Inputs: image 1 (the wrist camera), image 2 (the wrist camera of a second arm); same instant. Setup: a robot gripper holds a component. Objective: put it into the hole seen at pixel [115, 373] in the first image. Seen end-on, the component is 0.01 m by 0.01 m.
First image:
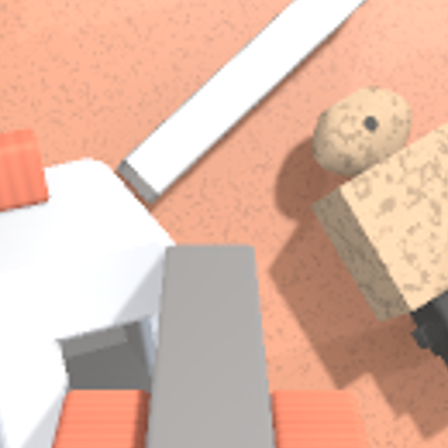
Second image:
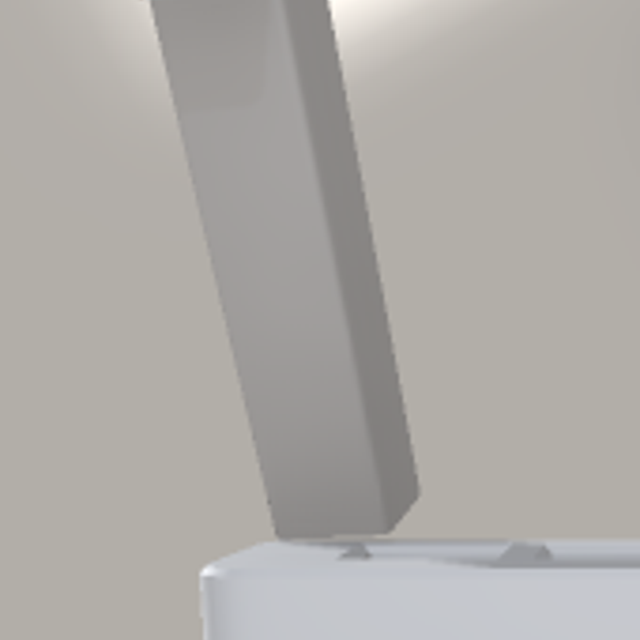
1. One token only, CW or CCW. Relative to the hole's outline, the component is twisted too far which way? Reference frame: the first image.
CW
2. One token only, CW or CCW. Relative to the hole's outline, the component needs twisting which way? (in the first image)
CCW
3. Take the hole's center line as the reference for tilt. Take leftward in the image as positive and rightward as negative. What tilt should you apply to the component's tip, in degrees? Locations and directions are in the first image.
16°
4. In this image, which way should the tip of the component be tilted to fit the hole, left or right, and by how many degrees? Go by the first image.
Left, 16 degrees
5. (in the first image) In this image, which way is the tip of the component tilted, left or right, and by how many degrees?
Right, 16 degrees
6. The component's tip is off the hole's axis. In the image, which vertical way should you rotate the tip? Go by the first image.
Up
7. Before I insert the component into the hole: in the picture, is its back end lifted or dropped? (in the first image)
Lifted
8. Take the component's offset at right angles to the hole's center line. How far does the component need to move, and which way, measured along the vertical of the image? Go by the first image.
10.1 mm toward the bottom
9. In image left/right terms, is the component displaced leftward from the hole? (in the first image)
No
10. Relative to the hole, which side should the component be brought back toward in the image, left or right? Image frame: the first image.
Left
